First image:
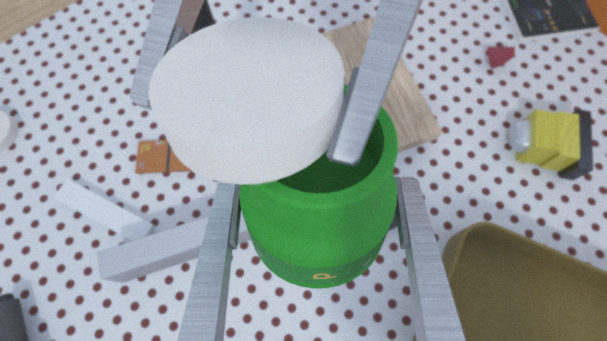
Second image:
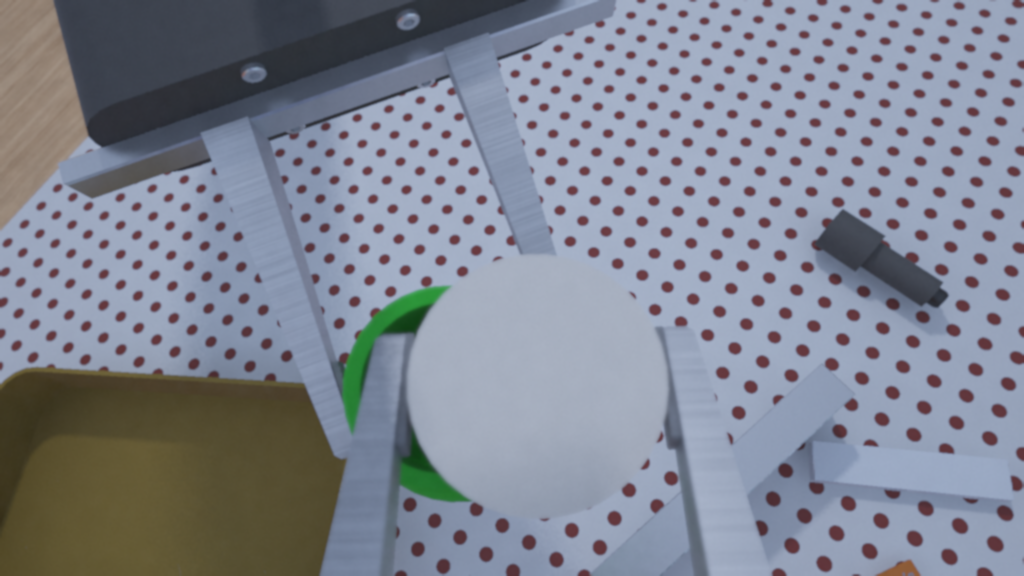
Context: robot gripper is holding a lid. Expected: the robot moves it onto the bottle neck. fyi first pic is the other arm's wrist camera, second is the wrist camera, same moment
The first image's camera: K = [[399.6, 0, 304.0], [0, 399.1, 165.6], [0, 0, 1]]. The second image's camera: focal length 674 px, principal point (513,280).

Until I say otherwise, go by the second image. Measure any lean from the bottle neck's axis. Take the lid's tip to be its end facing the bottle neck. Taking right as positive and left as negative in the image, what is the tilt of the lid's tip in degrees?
-3.1°
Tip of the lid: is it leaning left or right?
Left.
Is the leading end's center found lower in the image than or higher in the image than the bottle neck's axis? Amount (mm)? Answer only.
0 mm
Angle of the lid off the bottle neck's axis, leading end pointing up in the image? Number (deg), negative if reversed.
2.9
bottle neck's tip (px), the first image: (318,136)
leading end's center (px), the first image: (255,112)
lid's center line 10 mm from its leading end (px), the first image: (247,77)
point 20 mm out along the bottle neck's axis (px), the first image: (319,68)
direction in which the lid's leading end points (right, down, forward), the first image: [0.05, 0.59, 0.80]
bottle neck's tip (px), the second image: (444,385)
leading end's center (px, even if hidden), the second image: (533,383)
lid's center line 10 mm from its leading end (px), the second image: (537,382)
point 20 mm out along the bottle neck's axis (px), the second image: (426,375)
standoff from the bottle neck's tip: 2 mm
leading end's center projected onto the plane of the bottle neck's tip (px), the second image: (533,384)
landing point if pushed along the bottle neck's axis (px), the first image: (256,118)
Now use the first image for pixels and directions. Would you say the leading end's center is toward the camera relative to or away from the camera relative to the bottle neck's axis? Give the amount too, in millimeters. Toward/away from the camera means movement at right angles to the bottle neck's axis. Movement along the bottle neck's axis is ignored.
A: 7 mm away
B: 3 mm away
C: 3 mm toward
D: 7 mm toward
A
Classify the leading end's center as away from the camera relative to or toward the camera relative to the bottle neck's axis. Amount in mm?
away, 7 mm
